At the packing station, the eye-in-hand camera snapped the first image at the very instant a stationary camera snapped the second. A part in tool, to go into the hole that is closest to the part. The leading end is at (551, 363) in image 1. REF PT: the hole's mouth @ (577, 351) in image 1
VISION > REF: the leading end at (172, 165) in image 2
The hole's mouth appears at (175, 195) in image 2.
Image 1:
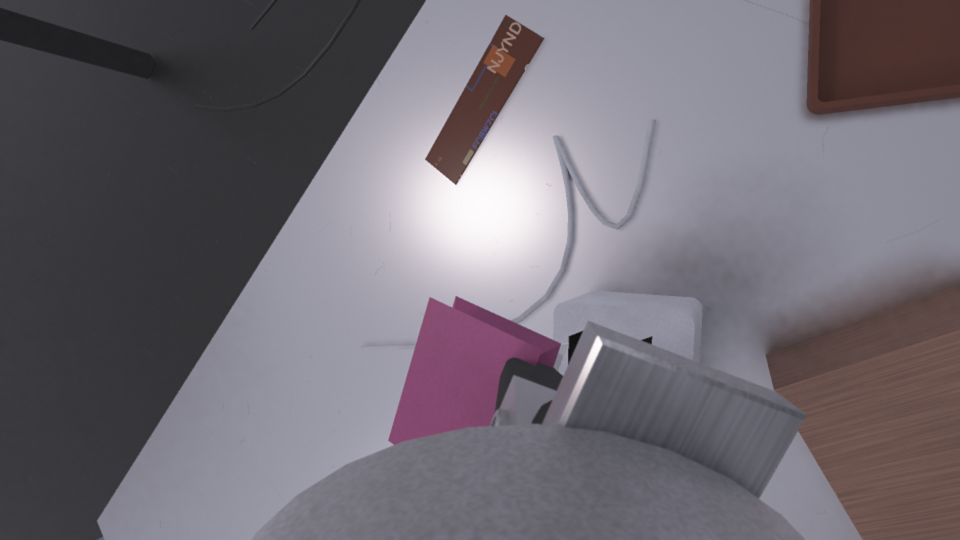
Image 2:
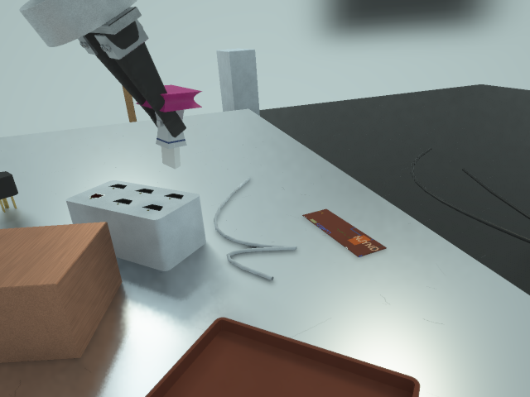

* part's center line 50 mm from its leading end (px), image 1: (485, 388)
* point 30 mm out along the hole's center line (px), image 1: (553, 369)
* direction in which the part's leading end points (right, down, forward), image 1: [0.52, 0.03, 0.85]
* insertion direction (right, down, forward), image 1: [0.49, -0.07, 0.87]
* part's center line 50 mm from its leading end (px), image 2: (168, 108)
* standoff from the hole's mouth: 29 mm
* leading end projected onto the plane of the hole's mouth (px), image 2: (177, 195)
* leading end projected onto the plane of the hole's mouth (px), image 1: (574, 347)
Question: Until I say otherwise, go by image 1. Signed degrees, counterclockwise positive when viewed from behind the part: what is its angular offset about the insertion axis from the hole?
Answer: -16
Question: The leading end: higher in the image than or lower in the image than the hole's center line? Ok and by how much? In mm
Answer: higher, 2 mm
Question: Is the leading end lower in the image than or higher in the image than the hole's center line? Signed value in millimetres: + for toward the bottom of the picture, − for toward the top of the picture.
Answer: -2
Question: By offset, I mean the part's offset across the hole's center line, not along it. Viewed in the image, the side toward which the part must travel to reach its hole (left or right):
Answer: Right
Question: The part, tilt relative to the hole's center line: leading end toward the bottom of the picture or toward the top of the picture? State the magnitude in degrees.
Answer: down, 5°
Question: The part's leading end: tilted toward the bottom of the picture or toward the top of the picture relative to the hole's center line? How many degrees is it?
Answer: down, 5°
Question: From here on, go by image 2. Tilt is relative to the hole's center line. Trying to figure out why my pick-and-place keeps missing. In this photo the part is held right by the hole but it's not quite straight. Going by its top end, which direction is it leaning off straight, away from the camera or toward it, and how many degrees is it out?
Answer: Toward the camera, 2°
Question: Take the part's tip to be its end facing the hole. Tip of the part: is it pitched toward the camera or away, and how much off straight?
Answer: Away, 2°
